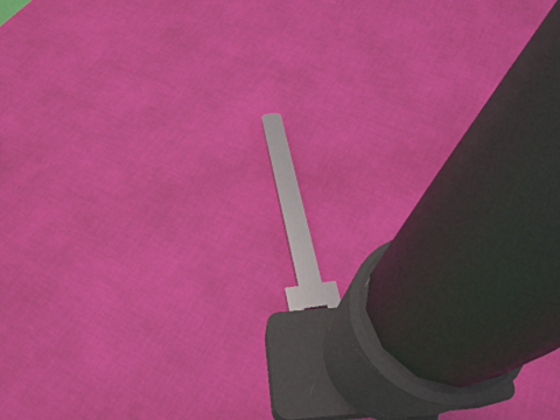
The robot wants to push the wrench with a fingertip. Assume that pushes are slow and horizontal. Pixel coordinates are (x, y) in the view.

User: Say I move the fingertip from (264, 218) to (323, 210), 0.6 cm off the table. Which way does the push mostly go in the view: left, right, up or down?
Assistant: right

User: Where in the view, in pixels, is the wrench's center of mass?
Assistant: (295, 224)

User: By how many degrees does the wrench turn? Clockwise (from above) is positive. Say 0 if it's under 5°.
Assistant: 22
